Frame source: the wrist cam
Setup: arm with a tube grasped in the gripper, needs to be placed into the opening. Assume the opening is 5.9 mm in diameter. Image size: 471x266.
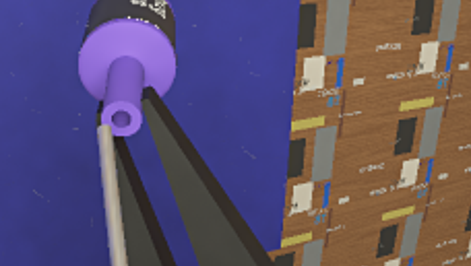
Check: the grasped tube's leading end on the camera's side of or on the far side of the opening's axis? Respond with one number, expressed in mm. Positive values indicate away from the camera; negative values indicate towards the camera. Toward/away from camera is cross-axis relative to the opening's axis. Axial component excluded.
-1.8
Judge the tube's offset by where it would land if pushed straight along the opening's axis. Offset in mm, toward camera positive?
1.8 mm
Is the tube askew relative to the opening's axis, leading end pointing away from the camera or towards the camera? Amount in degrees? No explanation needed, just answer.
Towards, 16 degrees
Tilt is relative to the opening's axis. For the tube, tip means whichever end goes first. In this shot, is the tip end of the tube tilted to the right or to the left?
It's tilted to the left.
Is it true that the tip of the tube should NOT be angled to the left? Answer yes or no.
yes
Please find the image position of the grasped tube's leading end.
[104, 129]
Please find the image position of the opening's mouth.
[121, 119]
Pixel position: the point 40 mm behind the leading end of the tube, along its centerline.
[117, 249]
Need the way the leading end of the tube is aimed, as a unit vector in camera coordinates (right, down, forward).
[-0.17, -0.81, 0.57]
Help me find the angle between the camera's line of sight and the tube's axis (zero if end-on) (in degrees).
48 degrees
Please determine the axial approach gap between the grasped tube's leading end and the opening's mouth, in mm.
9.9 mm
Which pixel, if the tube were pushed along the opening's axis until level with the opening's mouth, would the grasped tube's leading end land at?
[106, 112]
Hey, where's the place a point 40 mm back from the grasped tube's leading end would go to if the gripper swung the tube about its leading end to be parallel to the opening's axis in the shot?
[93, 216]
